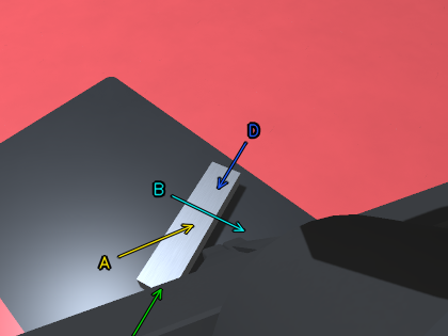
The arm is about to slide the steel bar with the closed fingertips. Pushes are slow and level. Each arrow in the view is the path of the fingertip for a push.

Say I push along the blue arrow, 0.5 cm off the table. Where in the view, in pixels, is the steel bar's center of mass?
(193, 226)

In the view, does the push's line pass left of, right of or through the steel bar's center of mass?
Through it

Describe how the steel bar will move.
It slides along with almost no turn.
